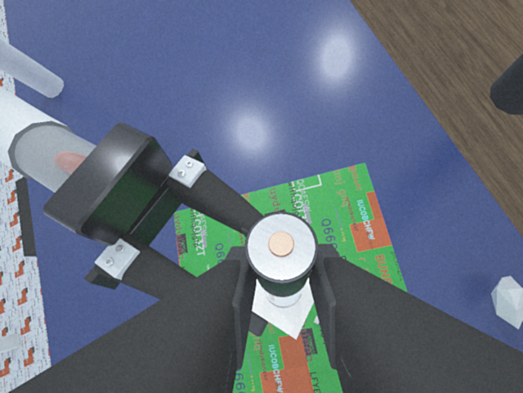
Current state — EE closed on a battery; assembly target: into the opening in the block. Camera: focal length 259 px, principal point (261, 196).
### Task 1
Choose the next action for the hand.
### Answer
It's lined up and straight, so slide it straight in.
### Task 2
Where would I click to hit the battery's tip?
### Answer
(282, 285)
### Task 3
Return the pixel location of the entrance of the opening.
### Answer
(283, 287)
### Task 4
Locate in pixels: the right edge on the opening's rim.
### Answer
(302, 287)
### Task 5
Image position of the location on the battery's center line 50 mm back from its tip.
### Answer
(281, 259)
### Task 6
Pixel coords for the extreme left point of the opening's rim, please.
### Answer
(264, 287)
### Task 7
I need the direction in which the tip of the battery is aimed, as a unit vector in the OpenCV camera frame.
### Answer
[0.08, 0.46, 0.89]
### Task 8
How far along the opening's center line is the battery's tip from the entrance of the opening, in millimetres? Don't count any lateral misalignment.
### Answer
Hard to tell when looking along the axis: roughly 3 to 17 mm. A look from the side would help.
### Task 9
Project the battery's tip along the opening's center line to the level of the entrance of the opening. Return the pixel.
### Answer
(282, 287)
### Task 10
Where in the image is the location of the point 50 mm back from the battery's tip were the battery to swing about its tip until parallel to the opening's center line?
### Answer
(281, 259)
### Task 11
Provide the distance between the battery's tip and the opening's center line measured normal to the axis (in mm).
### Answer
0 mm
